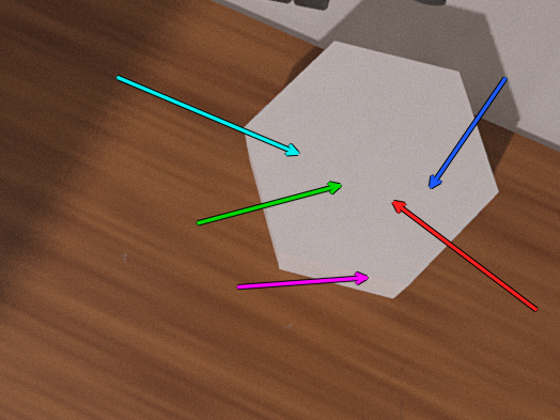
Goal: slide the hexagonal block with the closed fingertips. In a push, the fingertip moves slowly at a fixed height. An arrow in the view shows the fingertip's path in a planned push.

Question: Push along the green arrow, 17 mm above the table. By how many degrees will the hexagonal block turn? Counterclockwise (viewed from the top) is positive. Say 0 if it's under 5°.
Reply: 0
